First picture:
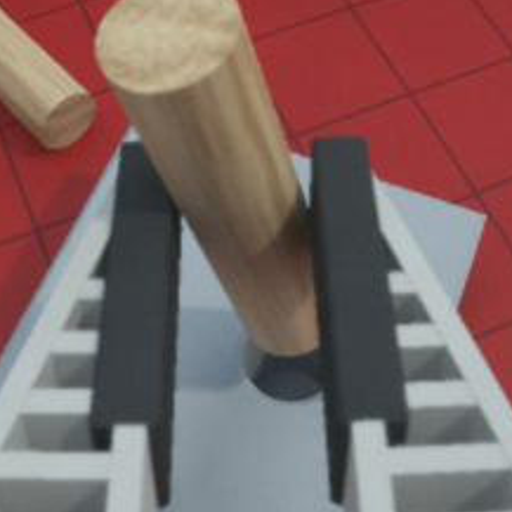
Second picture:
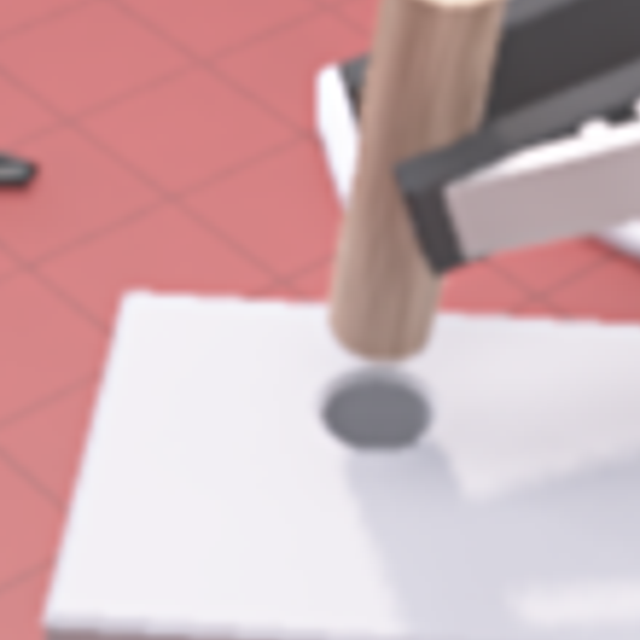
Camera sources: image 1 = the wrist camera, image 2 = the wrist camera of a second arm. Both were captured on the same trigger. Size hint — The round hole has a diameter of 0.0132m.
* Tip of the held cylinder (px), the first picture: [291, 310]
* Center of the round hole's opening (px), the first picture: [290, 354]
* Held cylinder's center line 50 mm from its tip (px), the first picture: [185, 73]
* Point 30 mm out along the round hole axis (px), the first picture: [298, 241]
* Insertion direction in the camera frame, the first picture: [0.06, 0.53, 0.84]
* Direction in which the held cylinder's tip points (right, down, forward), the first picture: [0.27, 0.48, 0.83]
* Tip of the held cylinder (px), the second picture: [380, 322]
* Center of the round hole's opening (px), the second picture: [377, 408]
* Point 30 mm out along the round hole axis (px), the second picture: [382, 202]
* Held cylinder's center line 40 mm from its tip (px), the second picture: [428, 73]
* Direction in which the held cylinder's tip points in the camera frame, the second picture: [-0.17, 0.67, 0.73]
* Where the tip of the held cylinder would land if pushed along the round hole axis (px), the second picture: [378, 410]
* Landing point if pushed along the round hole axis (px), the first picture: [288, 354]
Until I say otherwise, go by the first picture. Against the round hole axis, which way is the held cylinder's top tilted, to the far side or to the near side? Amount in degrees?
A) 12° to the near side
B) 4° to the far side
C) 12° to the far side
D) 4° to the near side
D
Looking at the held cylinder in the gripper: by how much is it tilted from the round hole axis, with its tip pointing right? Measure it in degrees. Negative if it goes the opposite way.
12
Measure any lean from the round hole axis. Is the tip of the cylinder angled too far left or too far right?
Too far right
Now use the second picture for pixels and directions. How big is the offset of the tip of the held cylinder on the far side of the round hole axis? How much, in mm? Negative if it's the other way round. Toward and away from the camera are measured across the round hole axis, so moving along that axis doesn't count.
-0.3
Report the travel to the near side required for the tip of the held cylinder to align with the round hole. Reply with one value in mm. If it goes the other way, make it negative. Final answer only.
-0.3
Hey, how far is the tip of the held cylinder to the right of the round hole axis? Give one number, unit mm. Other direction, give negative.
0.1
